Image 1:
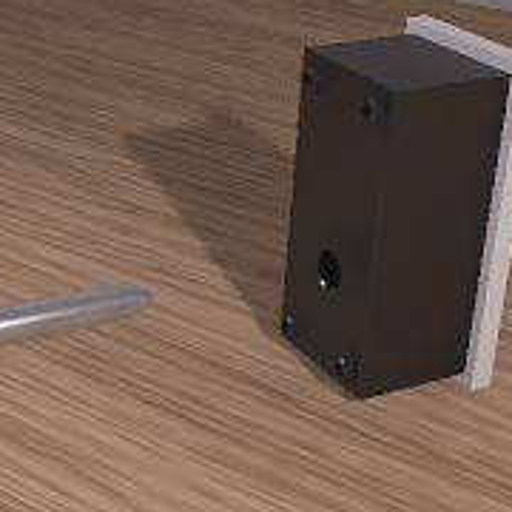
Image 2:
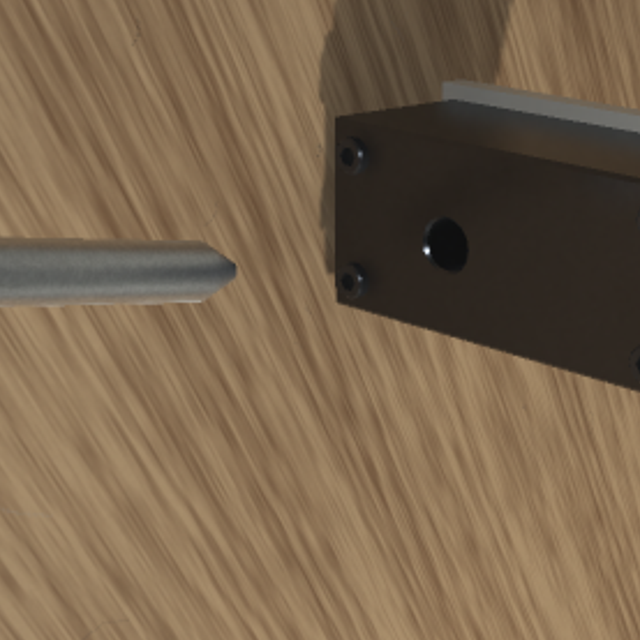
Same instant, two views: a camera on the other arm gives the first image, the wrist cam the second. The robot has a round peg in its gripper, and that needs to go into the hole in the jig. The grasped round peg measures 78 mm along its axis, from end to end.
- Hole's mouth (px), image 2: (445, 245)
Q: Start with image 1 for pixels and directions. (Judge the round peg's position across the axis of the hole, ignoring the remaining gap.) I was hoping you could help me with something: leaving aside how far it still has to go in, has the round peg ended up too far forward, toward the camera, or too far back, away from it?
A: back
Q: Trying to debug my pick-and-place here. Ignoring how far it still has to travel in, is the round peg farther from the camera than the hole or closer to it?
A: Farther
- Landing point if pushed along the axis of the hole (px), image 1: (315, 261)
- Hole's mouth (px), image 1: (327, 269)
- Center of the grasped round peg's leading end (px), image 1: (151, 295)
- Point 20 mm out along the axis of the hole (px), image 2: (351, 272)
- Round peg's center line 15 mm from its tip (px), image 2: (123, 271)
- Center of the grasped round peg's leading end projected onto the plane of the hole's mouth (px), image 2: (445, 216)
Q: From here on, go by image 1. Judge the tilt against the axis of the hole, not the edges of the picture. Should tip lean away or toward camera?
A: away
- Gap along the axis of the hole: 41.2 mm
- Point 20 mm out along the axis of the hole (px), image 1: (249, 286)
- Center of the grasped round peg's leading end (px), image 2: (231, 271)
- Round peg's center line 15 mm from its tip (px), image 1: (82, 309)
